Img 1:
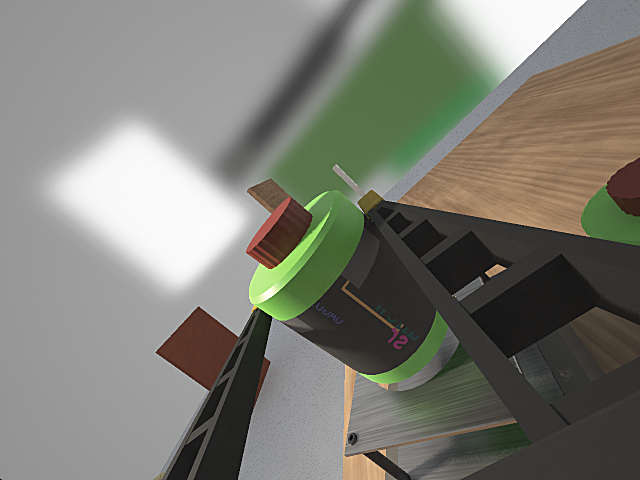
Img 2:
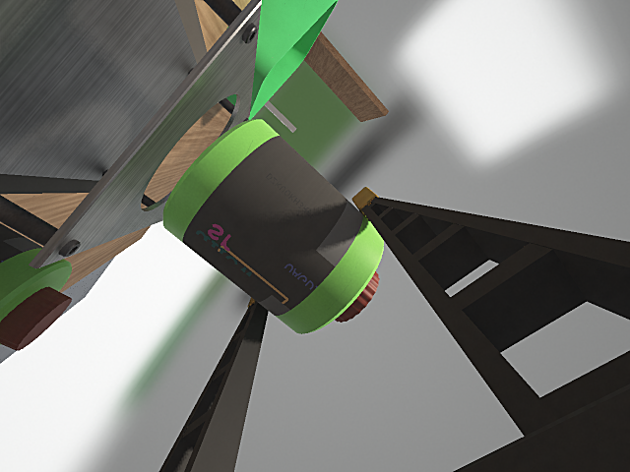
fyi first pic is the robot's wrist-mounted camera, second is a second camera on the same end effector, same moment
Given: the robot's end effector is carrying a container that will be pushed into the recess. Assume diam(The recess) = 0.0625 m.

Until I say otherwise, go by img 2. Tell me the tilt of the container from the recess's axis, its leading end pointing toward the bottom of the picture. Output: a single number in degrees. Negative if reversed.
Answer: -2

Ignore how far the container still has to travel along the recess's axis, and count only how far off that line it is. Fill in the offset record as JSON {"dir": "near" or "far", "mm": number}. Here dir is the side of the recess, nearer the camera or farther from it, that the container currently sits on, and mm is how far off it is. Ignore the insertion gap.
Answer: {"dir": "near", "mm": 2.8}

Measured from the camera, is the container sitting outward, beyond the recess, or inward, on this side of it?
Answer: Inward

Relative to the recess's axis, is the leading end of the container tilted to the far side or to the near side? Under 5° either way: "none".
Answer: far side

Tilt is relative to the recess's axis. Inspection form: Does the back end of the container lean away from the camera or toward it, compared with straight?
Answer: The back end leans 9° toward the camera.
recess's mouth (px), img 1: [410, 334]
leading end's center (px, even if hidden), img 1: [396, 324]
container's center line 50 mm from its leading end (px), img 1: [328, 271]
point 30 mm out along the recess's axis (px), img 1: [371, 299]
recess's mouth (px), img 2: [194, 155]
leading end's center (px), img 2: [215, 174]
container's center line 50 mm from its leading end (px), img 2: [301, 248]
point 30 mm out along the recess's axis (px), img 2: [250, 200]
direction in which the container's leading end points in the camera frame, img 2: [-0.74, -0.65, -0.16]
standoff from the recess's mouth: 11.5 mm
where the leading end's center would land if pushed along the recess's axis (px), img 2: [192, 155]
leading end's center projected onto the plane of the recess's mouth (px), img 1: [411, 337]

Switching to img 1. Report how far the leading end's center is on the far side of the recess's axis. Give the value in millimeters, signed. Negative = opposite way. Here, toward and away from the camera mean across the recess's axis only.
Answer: -2.7
